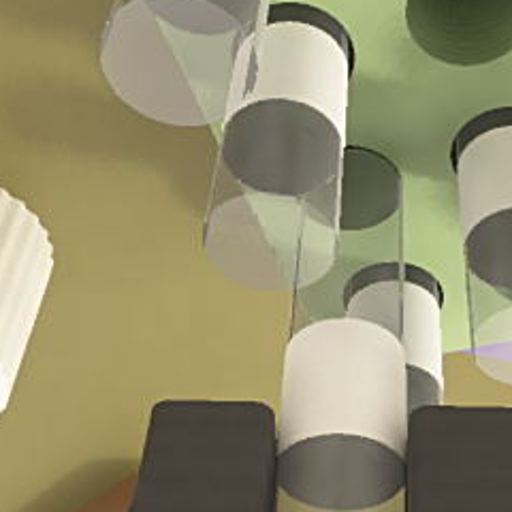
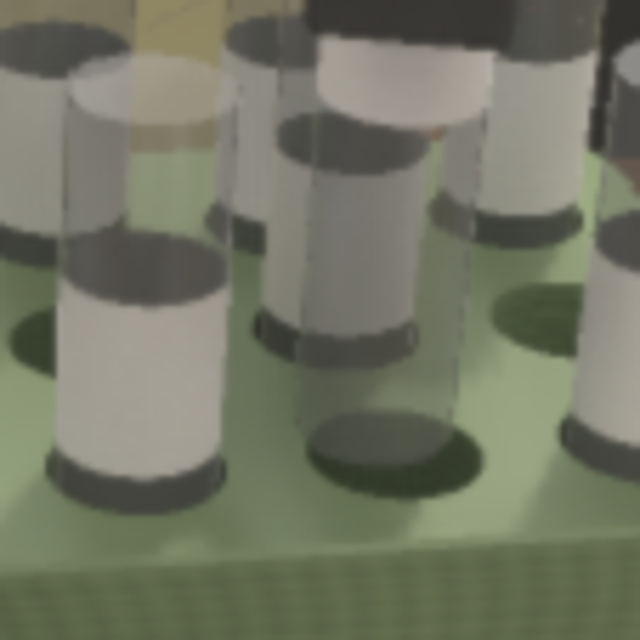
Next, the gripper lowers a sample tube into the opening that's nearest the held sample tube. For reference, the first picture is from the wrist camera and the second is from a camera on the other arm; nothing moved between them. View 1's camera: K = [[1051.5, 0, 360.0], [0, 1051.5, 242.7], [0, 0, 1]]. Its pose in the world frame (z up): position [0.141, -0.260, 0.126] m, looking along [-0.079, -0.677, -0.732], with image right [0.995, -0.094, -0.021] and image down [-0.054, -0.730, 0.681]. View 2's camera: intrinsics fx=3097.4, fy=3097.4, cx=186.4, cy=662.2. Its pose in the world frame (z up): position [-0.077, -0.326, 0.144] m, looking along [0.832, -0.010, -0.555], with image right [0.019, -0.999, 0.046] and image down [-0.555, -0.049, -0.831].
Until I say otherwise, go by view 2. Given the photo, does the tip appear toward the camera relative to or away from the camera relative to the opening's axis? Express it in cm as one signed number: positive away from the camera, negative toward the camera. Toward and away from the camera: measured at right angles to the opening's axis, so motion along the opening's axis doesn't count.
0.06
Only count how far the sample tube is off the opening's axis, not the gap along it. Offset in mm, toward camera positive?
-0.6 mm
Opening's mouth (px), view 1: (348,189)
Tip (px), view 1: (352,185)
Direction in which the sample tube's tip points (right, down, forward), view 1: [0.02, -0.68, 0.73]
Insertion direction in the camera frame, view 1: [0.02, -0.68, 0.73]
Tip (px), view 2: (372,431)
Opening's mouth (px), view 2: (395,454)
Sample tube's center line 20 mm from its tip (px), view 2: (394,192)
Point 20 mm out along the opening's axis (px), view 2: (417,216)
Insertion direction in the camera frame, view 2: [-0.05, 0.83, 0.56]
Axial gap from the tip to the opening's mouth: 0.15 cm
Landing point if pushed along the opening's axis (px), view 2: (370,447)
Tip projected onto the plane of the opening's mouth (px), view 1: (353,177)
